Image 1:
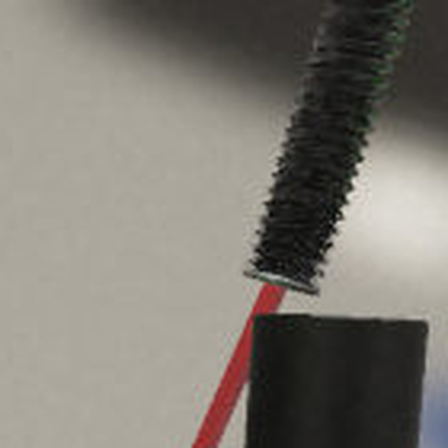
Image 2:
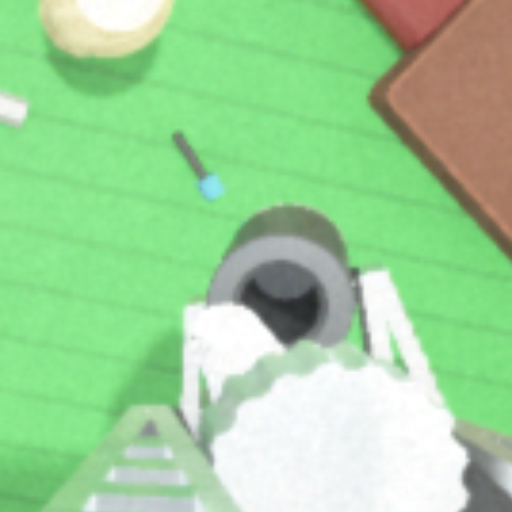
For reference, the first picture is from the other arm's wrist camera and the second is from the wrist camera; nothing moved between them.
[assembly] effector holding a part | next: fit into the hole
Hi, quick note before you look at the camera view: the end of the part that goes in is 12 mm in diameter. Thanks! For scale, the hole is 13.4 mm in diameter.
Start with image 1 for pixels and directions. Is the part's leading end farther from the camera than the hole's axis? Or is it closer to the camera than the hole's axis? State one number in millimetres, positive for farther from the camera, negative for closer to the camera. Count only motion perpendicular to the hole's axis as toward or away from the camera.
-4.6
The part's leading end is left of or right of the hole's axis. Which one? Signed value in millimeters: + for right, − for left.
-8.6
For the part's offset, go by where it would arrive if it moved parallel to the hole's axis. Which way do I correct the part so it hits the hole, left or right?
right
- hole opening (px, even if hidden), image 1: (339, 317)
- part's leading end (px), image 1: (279, 286)
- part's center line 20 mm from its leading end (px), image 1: (324, 146)
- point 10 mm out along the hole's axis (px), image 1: (344, 247)
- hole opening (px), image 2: (279, 307)
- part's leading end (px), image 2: (224, 337)
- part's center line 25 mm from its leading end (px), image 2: (252, 376)
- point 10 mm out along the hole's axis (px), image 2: (276, 319)
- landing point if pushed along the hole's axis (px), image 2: (226, 332)
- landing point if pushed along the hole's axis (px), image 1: (278, 313)
